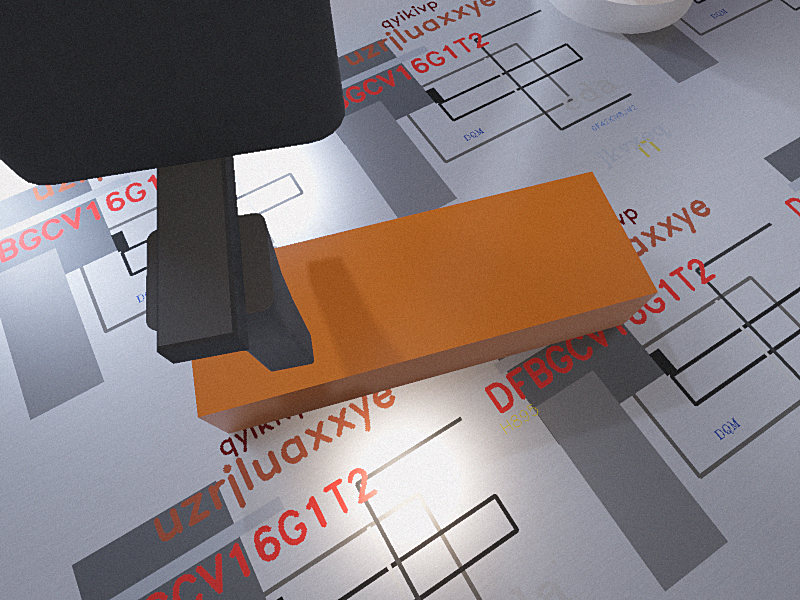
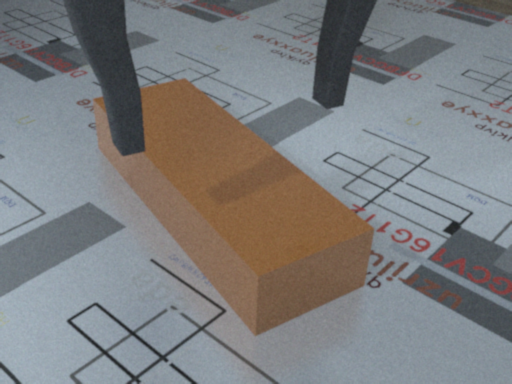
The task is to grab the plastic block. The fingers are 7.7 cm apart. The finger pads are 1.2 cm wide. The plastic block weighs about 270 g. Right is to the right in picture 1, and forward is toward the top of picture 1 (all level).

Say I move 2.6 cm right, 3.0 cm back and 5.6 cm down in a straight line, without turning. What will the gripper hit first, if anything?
The plastic block
